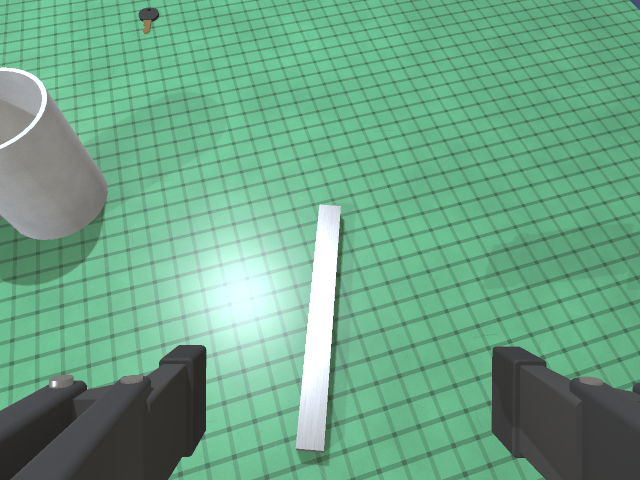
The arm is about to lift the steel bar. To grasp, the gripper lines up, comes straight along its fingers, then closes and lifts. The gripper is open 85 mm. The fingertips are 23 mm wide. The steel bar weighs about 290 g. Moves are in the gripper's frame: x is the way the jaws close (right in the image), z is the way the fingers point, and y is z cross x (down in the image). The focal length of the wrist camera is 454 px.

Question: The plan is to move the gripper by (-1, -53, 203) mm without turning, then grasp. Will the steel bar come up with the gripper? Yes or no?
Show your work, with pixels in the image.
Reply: Open fingertips: (271, 225) and (386, 226)
Their height above the table: 11 mm
Way in: clear.
The fingers overlap it by 9 mm from their tips.
Width at the pads: 17 mm
Once gripped, the pads press on it head-on.
Weight: about 290 g
Center of mass: (321, 314)
The pads can hold that.
Answer: Yes
